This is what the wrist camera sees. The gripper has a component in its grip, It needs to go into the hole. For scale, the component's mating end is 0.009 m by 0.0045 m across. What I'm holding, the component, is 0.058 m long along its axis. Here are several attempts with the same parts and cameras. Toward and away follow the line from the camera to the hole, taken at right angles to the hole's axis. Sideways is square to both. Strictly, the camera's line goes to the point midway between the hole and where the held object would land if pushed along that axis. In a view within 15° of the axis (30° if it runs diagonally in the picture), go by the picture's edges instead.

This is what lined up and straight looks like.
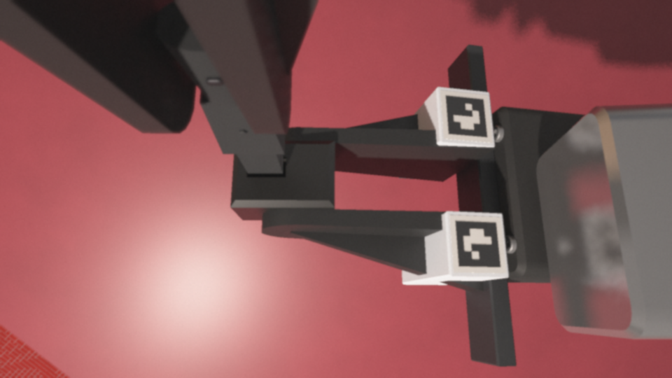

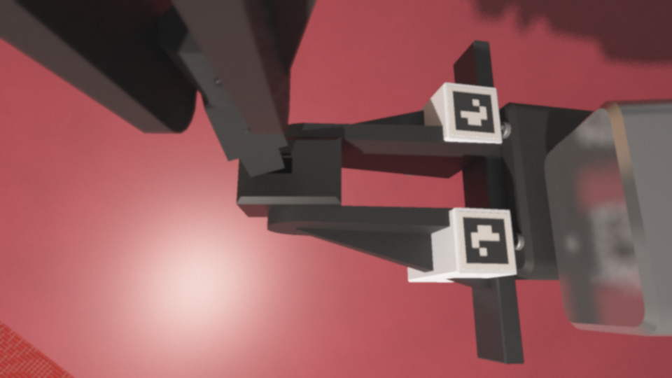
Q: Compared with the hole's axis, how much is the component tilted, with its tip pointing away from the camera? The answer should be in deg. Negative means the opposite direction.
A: 0.0

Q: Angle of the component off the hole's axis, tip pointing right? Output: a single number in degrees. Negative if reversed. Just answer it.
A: 0.0

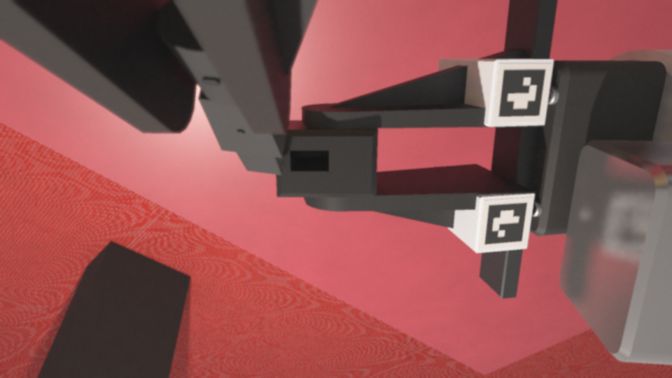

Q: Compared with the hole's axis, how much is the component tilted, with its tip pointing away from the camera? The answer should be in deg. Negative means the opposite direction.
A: 30.5
